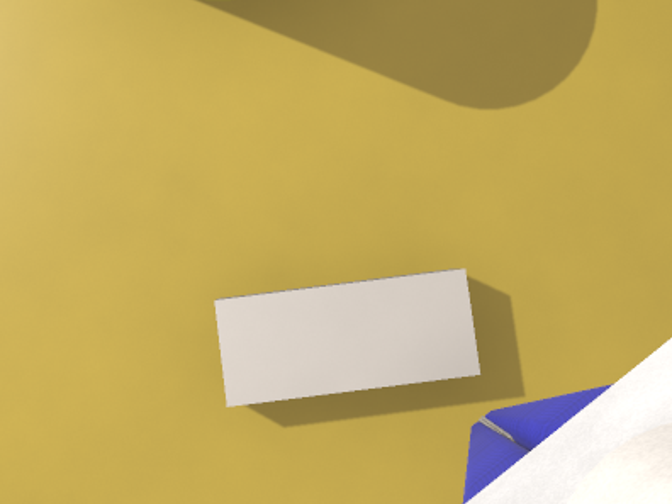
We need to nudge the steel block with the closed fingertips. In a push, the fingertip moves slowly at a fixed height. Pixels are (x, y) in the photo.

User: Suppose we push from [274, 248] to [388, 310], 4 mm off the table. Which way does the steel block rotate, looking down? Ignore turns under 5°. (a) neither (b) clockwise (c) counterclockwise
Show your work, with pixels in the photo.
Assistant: In the photo, it goes mostly right.
The center of mass is at [344, 335].
The push's line passes above the center of mass.
Pushing right, above the center of mass, turns it clockwise.
Answer: b
